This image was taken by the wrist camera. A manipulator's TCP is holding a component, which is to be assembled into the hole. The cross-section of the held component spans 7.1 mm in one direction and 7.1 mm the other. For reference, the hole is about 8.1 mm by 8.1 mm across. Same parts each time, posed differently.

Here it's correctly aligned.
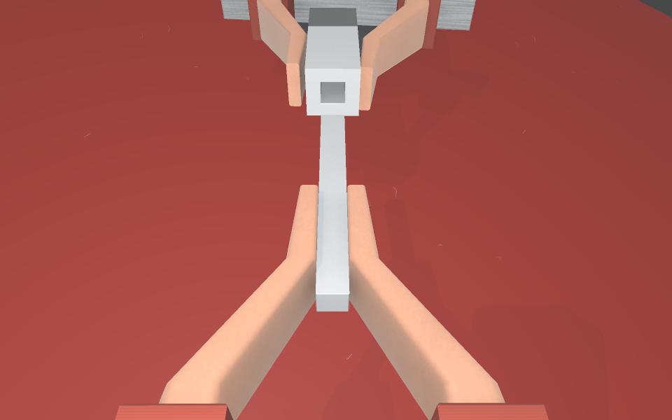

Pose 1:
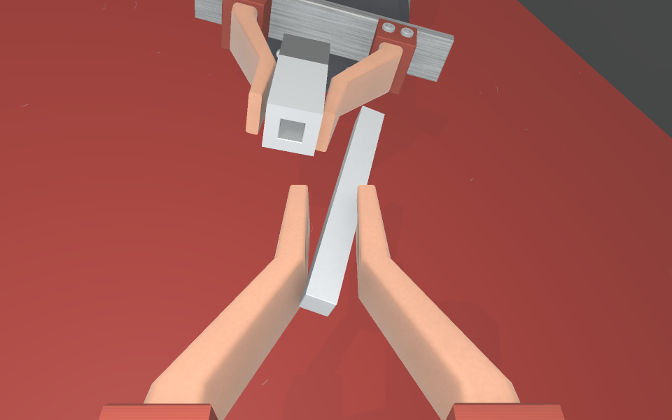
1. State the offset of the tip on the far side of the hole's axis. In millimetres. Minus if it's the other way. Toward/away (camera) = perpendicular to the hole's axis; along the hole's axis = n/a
-12.7
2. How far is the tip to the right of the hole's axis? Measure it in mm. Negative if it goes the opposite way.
24.4
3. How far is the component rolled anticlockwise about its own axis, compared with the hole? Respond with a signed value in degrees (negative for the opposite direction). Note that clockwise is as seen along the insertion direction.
-5
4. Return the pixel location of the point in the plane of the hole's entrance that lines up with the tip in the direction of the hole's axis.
[369, 106]
